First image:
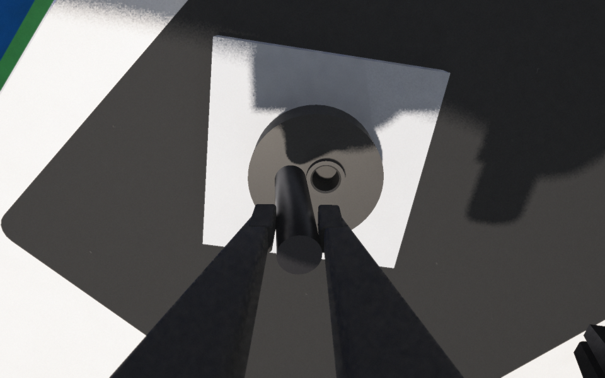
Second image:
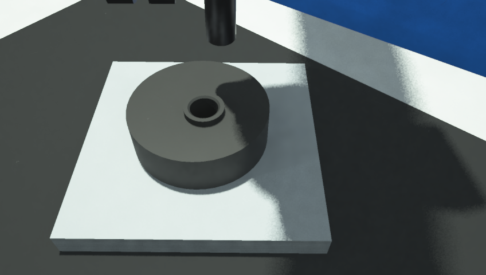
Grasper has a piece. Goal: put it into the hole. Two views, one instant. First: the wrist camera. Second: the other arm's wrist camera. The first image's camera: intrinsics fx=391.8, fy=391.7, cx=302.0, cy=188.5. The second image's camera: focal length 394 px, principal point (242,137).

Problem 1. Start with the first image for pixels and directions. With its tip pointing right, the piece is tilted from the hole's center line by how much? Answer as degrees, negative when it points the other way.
-5

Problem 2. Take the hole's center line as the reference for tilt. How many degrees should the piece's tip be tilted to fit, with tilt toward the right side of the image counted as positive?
5°

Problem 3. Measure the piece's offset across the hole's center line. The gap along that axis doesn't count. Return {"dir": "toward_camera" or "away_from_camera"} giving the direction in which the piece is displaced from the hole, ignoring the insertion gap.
{"dir": "toward_camera"}

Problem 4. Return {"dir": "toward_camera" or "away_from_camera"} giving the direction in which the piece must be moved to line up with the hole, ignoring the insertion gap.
{"dir": "away_from_camera"}

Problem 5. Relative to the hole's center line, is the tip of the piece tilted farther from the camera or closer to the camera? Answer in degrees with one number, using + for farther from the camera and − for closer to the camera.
0
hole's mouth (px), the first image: (325,179)
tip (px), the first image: (290,179)
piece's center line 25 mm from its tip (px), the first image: (292,200)
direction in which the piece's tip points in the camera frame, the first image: [-0.07, -0.40, 0.91]
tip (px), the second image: (221,36)
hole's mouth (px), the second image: (203,106)
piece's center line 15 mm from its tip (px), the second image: (220,13)
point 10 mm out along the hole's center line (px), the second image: (202,93)
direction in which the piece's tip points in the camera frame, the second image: [-0.02, 0.60, 0.80]
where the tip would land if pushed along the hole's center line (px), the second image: (222,81)
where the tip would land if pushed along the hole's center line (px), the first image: (292,158)
